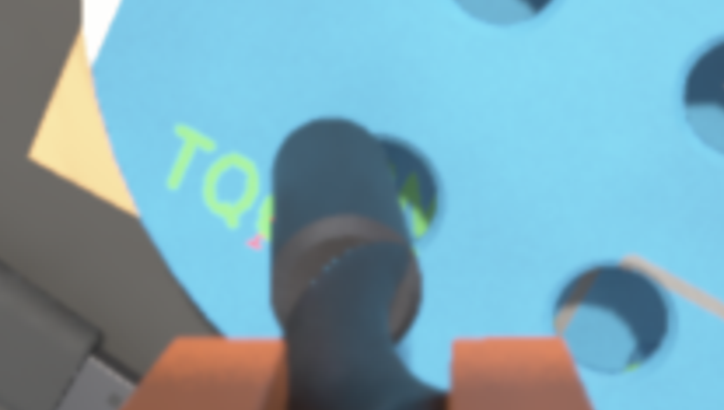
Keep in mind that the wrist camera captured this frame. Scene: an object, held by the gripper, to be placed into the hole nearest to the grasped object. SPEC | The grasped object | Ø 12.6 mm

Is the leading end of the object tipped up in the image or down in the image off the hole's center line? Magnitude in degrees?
Down, 2 deg
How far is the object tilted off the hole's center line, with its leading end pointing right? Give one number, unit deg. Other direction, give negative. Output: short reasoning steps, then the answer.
Leading end at (330, 172)
50 mm back along its center line: (351, 329)
If it were straight, that would be at (191, 351)
The difference has a component of 156.4 px right
At about 12.8 px/mm, that's 156.4 / 12.8 = 12.2 mm
Its rear end leans asin(12.2 / 50) = 14° that way, so its leading end points left
Final answer: -14
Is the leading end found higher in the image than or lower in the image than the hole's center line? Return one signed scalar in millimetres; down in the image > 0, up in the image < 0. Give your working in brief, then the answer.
Leading end at (330, 172), hole at (377, 199)
Gap along the axis ≈ 3.0 mm
Pushed straight in, it lands at (336, 164)
Its miss has a component of 33.8 px up in the image
Scale that way ≈ 8.84 px/mm
Offset = 33.8 / 8.84 = 3.8 mm
Final answer: -3.8
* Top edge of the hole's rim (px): (376, 142)
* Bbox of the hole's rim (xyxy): [320, 142, 436, 255]
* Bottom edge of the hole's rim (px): (379, 255)
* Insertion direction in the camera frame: [0.11, -0.34, 0.93]
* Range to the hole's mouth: 16.3 cm
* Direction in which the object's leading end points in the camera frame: [-0.13, -0.31, 0.94]
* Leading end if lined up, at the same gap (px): (372, 207)
